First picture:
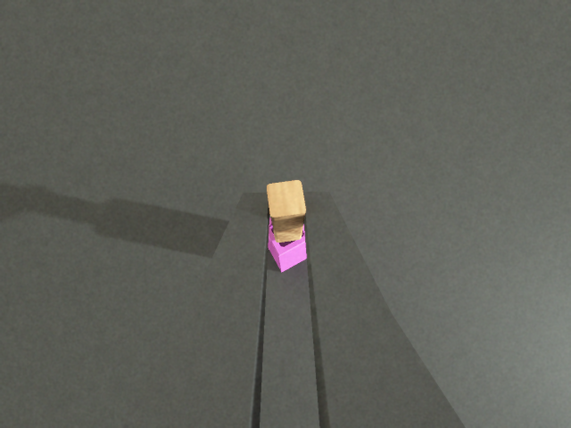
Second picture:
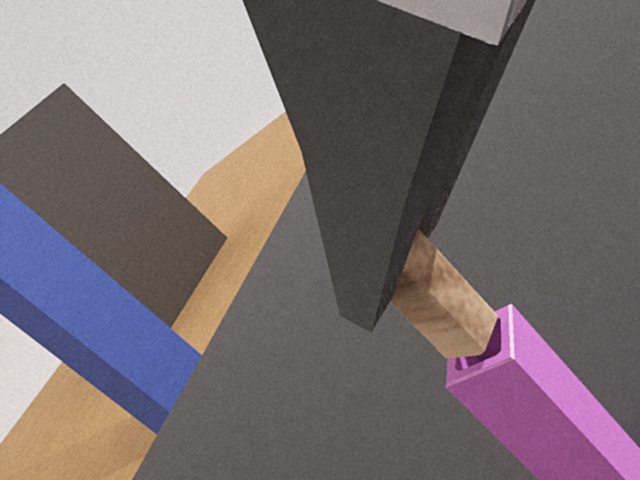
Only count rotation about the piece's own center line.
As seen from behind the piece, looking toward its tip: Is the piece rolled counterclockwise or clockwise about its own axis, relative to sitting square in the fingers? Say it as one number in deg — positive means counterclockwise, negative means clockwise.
7.3
